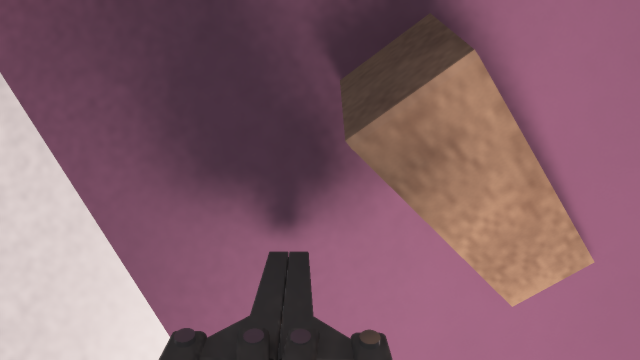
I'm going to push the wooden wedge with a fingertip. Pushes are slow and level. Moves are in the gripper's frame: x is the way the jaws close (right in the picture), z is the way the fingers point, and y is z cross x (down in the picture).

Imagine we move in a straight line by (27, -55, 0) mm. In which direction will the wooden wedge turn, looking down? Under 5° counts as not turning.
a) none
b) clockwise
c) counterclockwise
b
